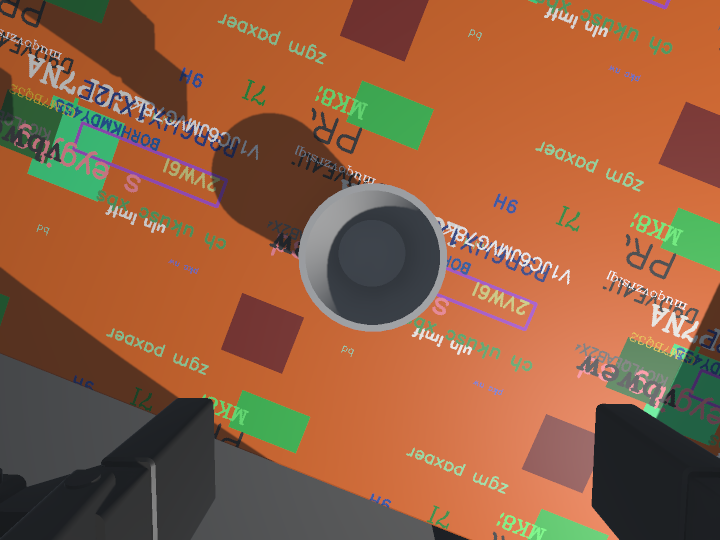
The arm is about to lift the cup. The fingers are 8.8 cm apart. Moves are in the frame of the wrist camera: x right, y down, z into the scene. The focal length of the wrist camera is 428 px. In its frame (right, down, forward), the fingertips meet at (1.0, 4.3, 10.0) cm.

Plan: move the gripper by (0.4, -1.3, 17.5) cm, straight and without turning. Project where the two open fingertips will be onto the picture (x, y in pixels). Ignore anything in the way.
(313, 316) and (450, 317)

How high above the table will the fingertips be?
2.3 cm

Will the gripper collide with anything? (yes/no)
no
